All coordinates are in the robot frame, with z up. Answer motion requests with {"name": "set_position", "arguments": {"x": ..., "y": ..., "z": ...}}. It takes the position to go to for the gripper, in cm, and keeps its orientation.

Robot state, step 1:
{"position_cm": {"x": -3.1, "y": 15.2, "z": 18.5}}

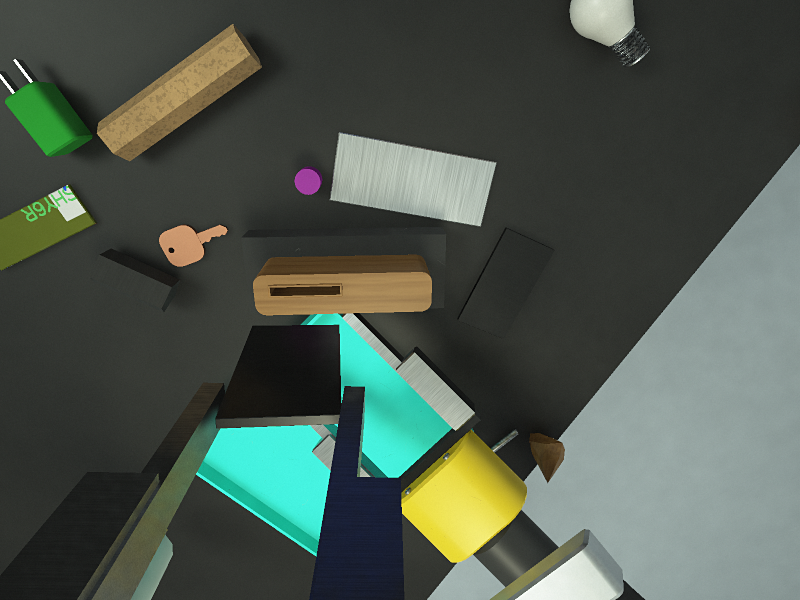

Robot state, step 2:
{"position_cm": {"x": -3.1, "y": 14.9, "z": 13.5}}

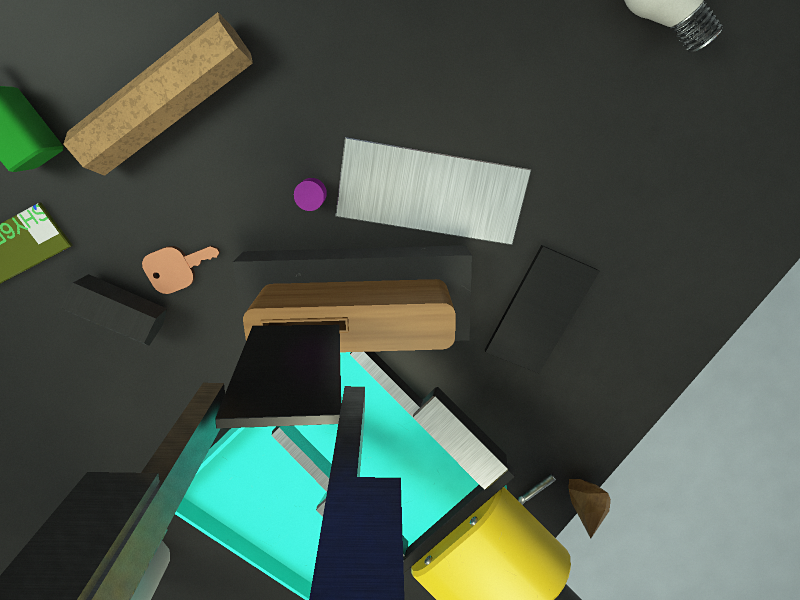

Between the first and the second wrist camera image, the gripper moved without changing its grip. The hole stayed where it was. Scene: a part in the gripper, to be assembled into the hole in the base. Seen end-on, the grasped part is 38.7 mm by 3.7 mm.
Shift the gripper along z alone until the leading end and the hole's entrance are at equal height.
{"name": "set_position", "arguments": {"x": -3.1, "y": 14.9, "z": 11.9}}
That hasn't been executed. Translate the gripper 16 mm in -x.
{"name": "set_position", "arguments": {"x": -4.7, "y": 14.9, "z": 13.5}}
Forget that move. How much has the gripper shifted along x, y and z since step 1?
{"x": 0.0, "y": -0.3, "z": -5.0}
